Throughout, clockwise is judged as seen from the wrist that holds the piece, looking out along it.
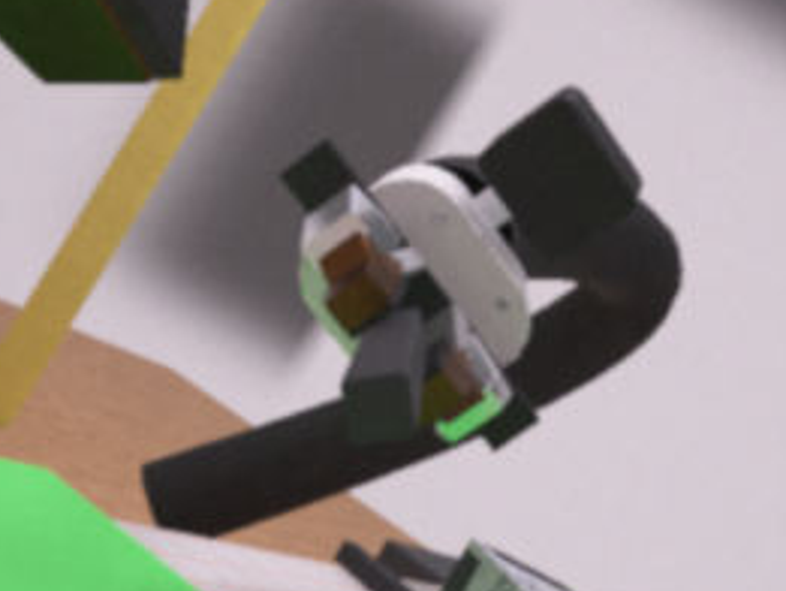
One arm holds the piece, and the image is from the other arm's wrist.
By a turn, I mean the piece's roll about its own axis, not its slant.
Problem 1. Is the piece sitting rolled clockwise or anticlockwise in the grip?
anticlockwise
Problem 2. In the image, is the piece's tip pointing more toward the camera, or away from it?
toward
